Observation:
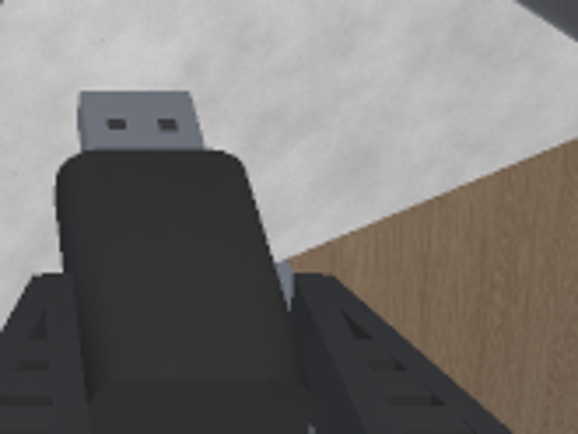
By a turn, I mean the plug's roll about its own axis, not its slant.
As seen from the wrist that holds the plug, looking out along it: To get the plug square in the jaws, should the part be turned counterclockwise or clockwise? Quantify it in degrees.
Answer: counterclockwise, 2 degrees
